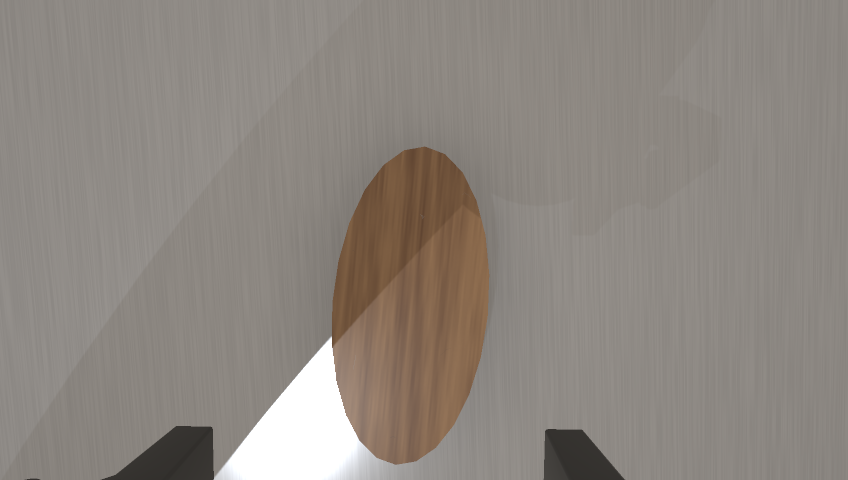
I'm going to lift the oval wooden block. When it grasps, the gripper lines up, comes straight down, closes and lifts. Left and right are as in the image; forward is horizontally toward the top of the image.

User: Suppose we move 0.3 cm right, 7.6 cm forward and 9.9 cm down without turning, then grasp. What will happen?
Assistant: A finger catches its edge, and pushes it aside.
